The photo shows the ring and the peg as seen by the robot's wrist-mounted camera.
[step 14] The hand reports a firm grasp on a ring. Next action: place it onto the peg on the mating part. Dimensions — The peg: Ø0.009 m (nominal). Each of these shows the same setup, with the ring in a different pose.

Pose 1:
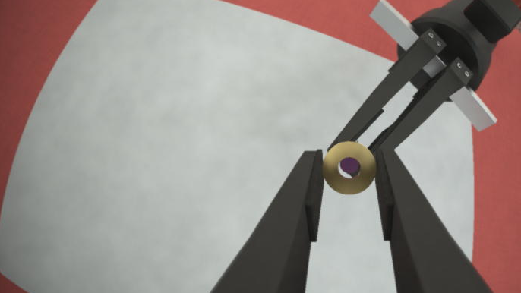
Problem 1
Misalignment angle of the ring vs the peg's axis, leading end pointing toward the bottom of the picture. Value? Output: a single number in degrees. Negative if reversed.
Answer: 0
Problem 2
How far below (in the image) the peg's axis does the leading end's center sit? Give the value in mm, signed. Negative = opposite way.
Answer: 0.0
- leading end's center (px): [349, 167]
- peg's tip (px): [349, 163]

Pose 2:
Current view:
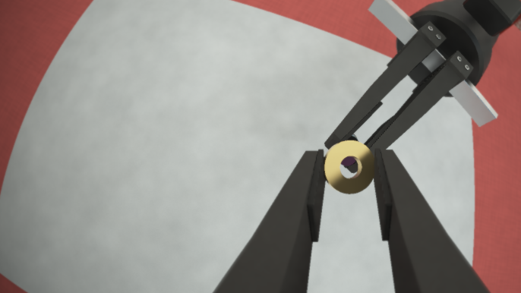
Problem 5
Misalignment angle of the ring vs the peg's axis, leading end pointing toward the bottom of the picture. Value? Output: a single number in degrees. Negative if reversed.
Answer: 7
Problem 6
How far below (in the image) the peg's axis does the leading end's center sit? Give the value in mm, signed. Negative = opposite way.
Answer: 4.0
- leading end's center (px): [347, 167]
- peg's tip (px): [346, 156]
